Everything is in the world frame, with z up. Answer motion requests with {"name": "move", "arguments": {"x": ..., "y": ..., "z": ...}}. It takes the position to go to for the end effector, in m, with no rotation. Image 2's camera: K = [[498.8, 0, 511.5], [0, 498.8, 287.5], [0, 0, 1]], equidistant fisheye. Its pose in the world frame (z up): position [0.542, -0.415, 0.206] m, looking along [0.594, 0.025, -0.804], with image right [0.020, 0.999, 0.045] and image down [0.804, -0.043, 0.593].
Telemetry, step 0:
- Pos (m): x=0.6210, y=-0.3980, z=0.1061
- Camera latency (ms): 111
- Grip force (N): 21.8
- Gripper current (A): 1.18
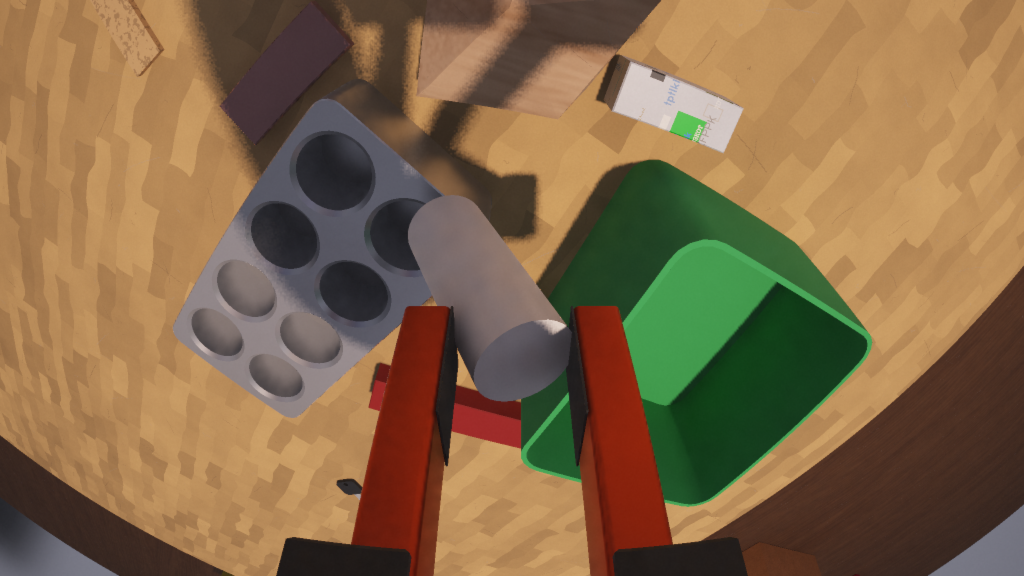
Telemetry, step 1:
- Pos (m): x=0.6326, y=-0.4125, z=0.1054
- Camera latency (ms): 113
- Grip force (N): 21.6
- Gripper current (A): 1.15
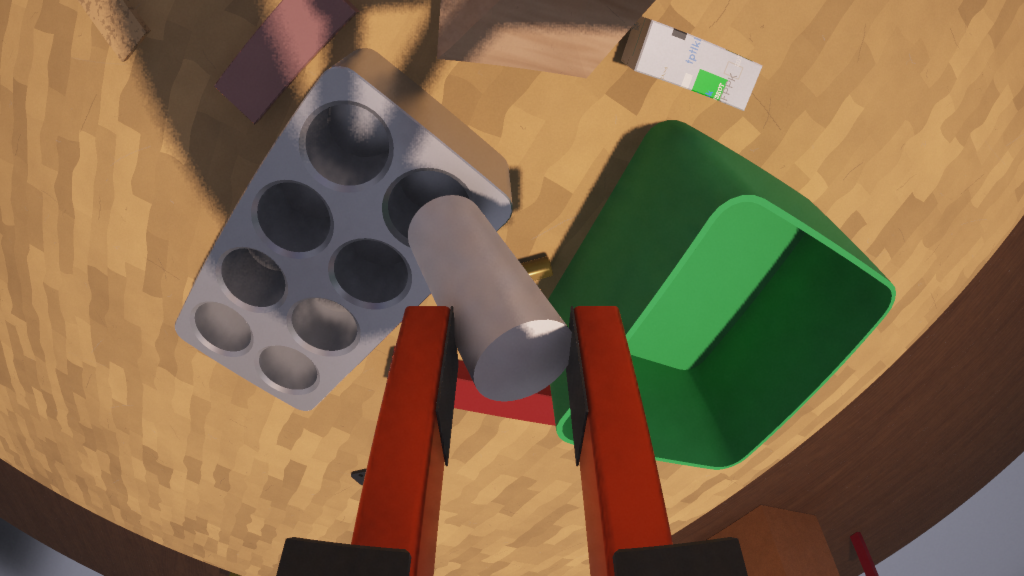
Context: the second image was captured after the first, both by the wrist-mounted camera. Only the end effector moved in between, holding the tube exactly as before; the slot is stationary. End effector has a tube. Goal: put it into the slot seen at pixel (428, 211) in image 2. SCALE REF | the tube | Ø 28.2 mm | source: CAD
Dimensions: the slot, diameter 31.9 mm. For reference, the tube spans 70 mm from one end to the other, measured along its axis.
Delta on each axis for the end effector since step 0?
x=0.0116, y=-0.0145, z=-0.0007
